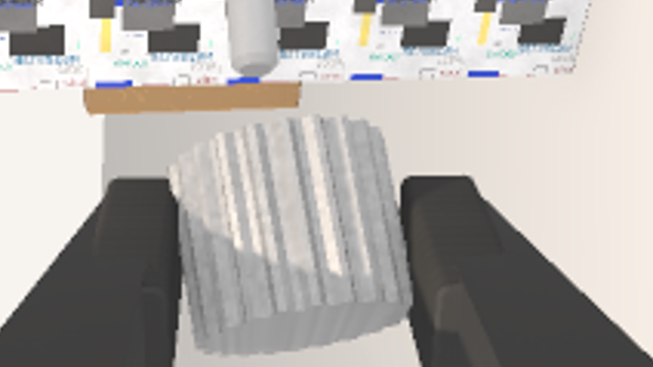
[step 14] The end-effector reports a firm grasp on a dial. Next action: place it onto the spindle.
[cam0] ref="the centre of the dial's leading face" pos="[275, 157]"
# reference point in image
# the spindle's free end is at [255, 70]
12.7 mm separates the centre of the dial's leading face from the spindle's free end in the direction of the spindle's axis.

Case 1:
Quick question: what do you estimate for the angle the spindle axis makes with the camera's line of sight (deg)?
63.8

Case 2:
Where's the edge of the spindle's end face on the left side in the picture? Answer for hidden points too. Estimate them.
[239, 71]

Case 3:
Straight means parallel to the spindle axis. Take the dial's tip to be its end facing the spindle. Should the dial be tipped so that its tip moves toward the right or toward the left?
Its tip should move toward the right.

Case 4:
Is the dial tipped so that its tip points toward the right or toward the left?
Its tip points toward the left.

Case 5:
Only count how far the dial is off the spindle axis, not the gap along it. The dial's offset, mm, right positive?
1.5 mm

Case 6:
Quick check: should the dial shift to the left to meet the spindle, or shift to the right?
It should shift to the left.

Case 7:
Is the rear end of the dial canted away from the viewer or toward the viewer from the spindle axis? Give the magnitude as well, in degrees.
3.6° away

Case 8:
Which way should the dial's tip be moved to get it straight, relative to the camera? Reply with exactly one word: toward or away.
away

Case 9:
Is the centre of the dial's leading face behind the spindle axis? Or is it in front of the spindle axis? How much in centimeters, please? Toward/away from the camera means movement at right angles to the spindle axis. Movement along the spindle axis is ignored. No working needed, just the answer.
0.23 cm in front

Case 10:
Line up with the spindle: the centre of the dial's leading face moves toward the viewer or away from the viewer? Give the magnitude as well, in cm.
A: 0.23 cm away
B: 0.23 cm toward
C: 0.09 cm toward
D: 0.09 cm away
A

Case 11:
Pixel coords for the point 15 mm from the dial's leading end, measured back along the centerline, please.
[297, 278]

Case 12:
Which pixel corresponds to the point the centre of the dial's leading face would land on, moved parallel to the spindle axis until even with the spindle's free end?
[266, 60]

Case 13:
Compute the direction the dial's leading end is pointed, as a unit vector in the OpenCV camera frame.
[-0.16, -0.96, 0.22]
